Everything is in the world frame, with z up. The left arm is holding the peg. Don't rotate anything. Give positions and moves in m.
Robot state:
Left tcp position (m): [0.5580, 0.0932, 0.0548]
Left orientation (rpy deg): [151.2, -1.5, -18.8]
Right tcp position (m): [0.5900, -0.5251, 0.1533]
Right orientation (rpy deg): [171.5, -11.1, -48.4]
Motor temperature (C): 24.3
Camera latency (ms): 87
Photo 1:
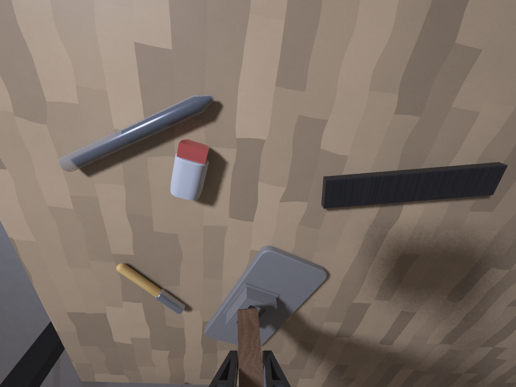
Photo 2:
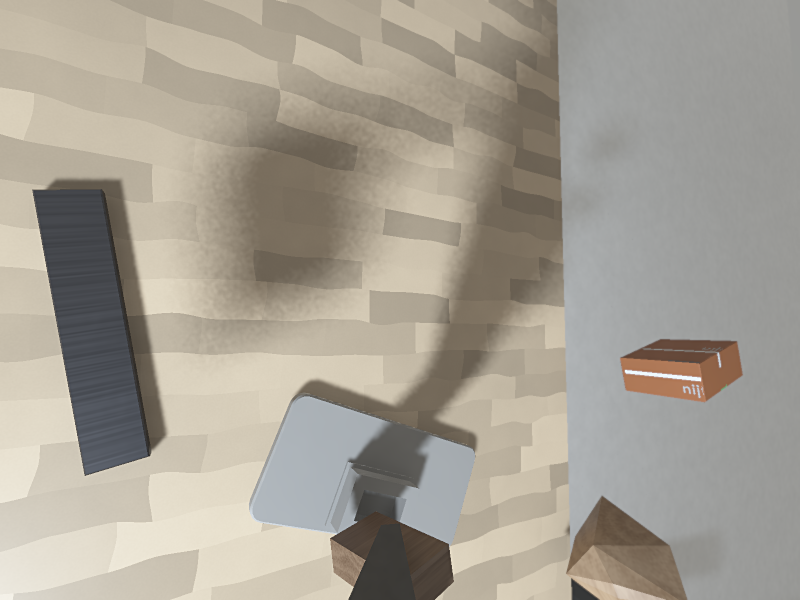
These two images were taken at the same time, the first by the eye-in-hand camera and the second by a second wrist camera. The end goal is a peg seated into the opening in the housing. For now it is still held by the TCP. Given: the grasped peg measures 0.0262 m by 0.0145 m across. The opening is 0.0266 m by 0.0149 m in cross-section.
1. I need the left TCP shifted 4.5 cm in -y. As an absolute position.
[0.5580, 0.0482, 0.0548]
